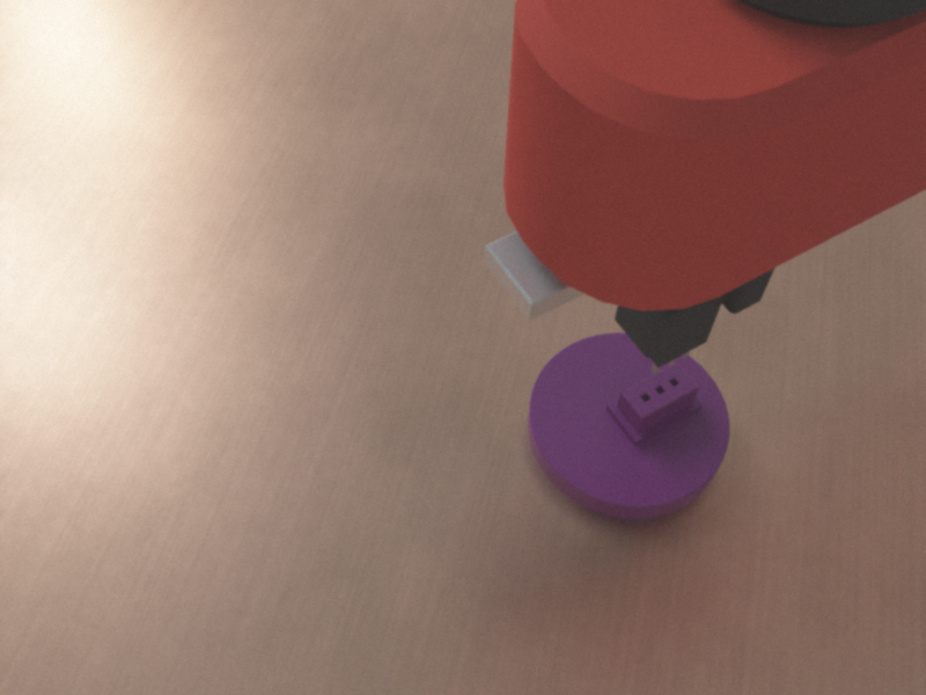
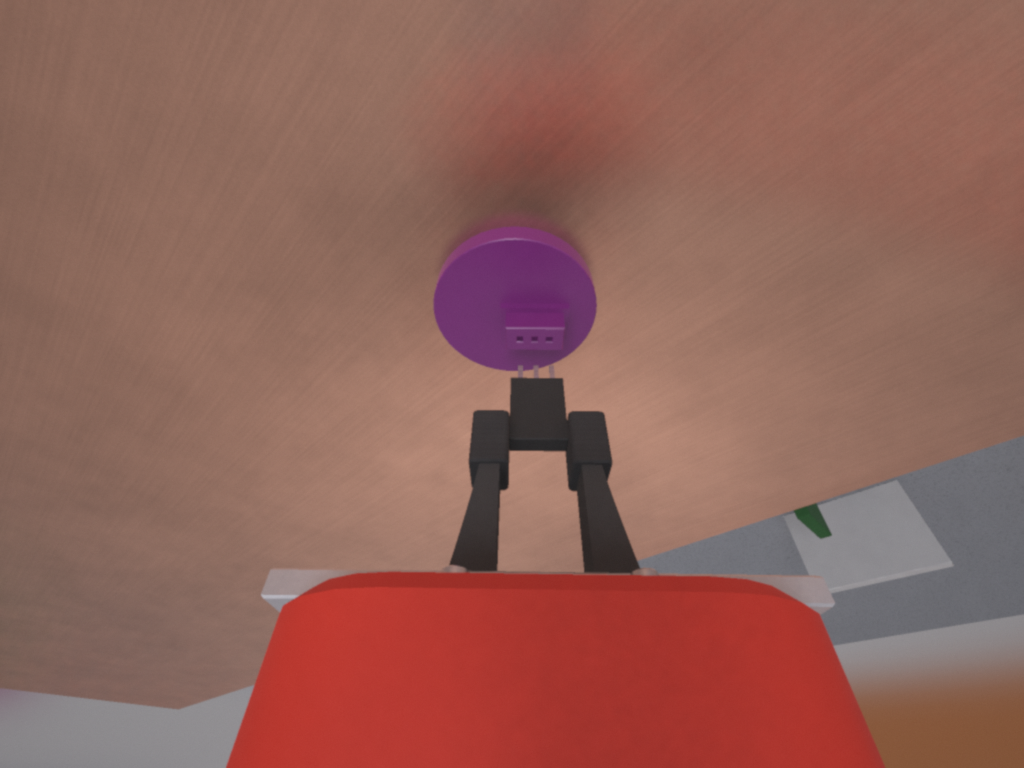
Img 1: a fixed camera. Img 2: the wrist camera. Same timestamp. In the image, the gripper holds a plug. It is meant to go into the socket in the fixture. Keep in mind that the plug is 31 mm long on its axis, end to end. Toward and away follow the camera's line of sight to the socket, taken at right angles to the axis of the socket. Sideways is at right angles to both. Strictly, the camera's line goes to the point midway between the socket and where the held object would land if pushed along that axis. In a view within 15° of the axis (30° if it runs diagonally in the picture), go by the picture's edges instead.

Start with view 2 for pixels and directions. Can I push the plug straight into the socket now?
Yes. It's lined up and straight, so slide it straight in.
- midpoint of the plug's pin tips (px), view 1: [669, 363]
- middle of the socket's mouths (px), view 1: [660, 389]
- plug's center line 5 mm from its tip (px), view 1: [673, 352]
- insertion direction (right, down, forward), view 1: [-0.02, 0.57, 0.82]
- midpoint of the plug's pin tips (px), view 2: [535, 367]
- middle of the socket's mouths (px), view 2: [534, 339]
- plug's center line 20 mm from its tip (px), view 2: [537, 414]
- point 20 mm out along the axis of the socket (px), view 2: [535, 380]
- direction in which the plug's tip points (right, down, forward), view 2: [0.01, -0.72, 0.69]
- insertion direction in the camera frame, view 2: [0.01, -0.72, 0.69]
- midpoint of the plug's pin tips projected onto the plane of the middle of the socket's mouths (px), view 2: [535, 339]
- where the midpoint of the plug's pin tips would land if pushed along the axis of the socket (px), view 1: [660, 389]

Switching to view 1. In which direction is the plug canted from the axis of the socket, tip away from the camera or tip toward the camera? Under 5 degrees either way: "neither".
neither
